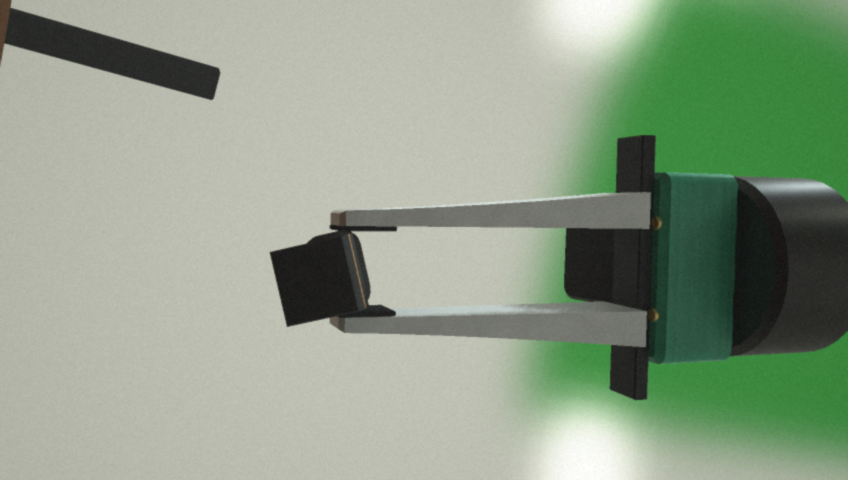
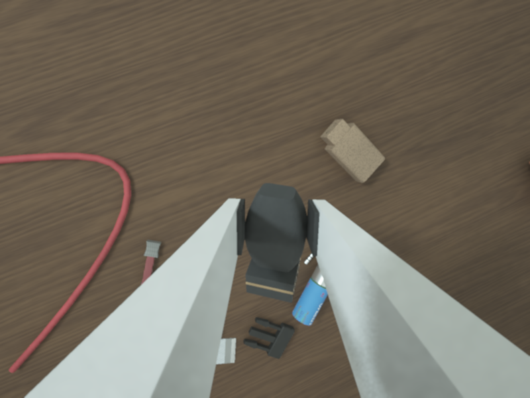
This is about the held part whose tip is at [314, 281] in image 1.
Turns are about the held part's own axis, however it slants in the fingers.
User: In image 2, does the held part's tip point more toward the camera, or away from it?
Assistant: away
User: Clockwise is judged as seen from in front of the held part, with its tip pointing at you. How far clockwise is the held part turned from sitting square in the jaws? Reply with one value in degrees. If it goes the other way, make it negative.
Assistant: -14
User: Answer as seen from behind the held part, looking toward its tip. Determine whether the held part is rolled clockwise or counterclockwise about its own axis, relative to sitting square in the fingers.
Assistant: clockwise
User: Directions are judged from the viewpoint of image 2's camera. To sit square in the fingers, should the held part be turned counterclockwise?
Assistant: yes
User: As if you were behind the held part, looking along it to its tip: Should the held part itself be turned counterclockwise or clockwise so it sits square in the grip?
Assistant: counterclockwise
